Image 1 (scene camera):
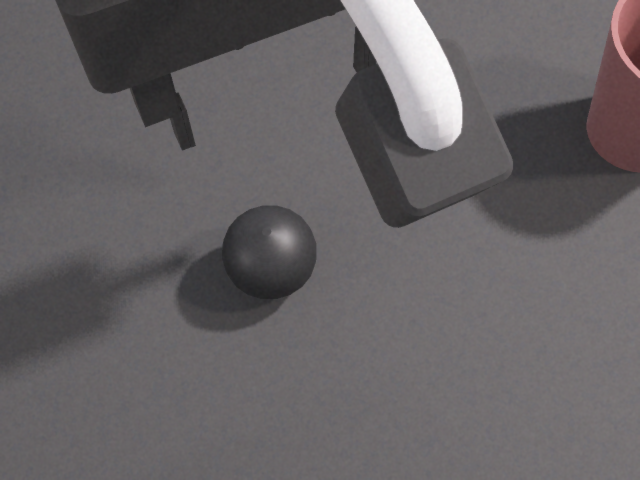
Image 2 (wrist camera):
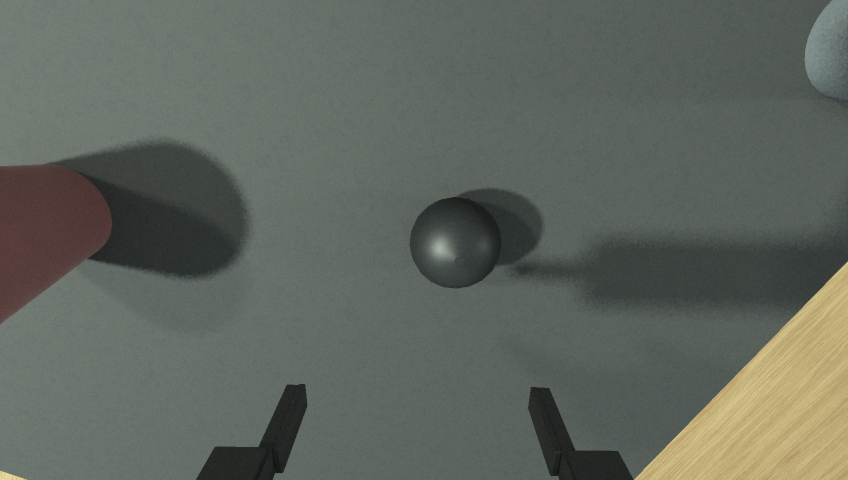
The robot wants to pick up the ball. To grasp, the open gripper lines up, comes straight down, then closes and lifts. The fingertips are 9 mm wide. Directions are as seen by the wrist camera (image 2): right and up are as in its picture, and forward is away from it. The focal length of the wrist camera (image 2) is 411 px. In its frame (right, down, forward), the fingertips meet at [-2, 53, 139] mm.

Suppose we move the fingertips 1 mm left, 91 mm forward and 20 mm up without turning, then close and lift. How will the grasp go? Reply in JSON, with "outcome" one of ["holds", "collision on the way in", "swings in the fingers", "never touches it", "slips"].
{"outcome": "never touches it"}

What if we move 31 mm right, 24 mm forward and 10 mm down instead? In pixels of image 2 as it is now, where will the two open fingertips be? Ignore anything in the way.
[402, 396] and [591, 398]

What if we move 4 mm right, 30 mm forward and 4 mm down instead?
[337, 377] and [520, 379]

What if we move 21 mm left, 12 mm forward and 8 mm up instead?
[259, 359] and [464, 362]
